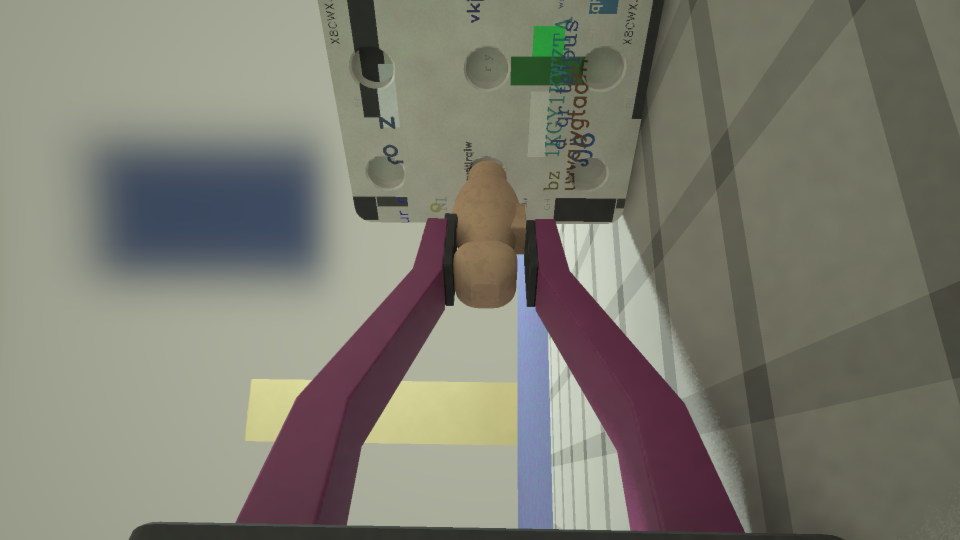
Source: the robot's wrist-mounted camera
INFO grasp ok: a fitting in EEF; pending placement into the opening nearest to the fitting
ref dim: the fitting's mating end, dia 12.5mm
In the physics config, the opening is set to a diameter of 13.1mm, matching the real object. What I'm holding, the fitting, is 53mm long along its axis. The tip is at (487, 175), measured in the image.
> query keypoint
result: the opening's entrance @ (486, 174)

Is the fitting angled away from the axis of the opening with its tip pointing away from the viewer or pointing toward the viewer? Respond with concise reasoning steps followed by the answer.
If it were straight, the fitting would be seen about 31° from end-on
It's seen about 37° from end-on
Its rear end leans 37 - 31 = 6° away from the viewer, so its tip points toward the viewer
Answer: Toward
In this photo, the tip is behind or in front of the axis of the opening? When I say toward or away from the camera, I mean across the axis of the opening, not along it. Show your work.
Tip at (487, 175), opening at (486, 174)
Gap along the axis ≈ 9.7 mm
Pushed straight in, it lands at (487, 160)
Its miss has a component of 13.8 px toward the viewer
Scale that way ≈ 2.52 px/mm
Offset = 13.8 / 2.52 = 5.5 mm
Answer: In front
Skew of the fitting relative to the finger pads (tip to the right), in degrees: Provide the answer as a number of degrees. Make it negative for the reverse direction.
0
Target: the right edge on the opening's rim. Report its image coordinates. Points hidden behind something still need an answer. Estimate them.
(505, 174)
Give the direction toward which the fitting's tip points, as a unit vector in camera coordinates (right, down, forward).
[0.02, -0.73, 0.69]
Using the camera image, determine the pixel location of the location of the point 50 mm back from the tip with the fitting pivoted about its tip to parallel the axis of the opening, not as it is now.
(485, 274)
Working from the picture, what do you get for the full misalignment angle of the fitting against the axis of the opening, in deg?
6°
